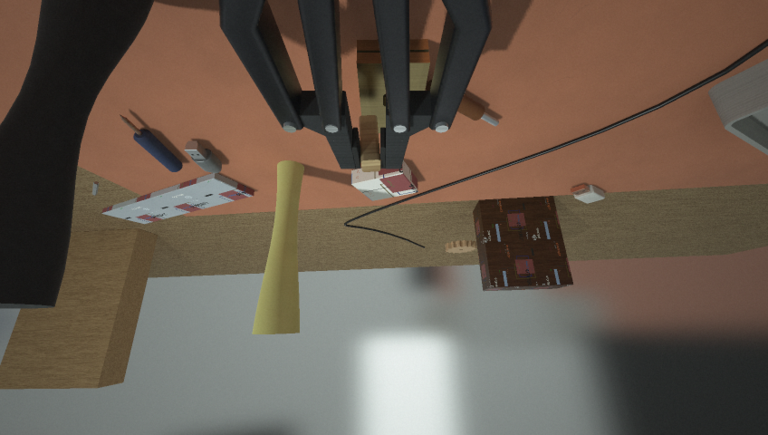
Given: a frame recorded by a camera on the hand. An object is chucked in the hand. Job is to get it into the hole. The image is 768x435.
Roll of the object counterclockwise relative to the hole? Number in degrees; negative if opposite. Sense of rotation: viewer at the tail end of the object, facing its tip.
1
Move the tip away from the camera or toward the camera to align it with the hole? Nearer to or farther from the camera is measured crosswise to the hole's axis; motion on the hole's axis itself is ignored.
toward
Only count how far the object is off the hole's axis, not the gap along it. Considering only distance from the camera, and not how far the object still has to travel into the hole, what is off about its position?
It is too far from the camera
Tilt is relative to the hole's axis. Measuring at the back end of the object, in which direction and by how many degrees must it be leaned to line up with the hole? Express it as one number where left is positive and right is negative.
+3°
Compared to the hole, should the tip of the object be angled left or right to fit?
Right.
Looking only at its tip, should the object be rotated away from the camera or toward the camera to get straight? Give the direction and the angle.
Toward the camera, 7°
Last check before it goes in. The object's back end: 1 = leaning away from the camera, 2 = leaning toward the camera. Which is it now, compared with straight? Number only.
2
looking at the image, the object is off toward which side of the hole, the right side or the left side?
the left side
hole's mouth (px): (392, 100)
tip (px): (368, 121)
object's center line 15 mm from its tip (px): (369, 144)
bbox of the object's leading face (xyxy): [358, 114, 377, 128]
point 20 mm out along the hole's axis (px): (393, 134)
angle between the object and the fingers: 79 degrees
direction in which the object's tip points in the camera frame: [-0.07, -0.89, 0.45]
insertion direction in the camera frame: [-0.02, -0.94, 0.33]
